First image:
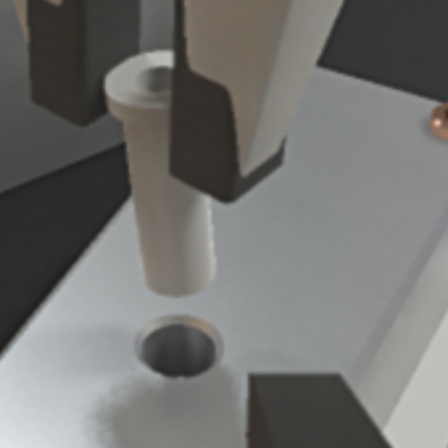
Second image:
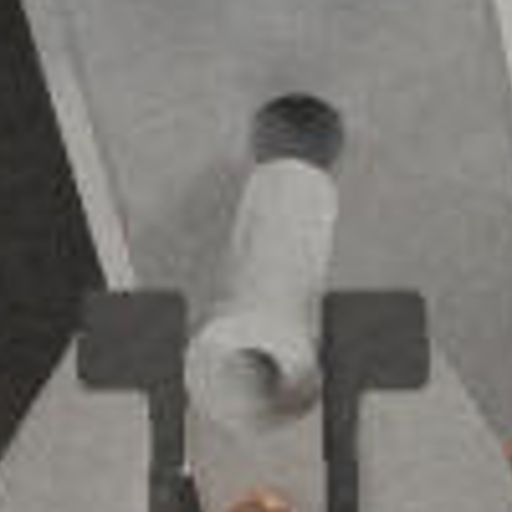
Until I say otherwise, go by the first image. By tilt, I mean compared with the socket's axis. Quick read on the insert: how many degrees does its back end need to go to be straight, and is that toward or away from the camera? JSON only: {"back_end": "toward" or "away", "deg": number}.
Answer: {"back_end": "toward", "deg": 4}
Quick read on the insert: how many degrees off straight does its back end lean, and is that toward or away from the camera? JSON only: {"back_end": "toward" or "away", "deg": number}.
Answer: {"back_end": "away", "deg": 4}
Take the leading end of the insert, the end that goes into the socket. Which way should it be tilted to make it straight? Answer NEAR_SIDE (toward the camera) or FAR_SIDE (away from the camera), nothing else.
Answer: FAR_SIDE
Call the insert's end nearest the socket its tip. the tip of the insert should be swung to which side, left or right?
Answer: left
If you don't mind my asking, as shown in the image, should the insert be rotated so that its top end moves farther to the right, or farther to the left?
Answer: Its top end should move 7° farther to the right.
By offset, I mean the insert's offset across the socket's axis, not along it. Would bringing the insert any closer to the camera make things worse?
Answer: No
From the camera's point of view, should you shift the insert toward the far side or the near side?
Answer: The near side
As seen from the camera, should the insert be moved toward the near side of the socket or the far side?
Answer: near
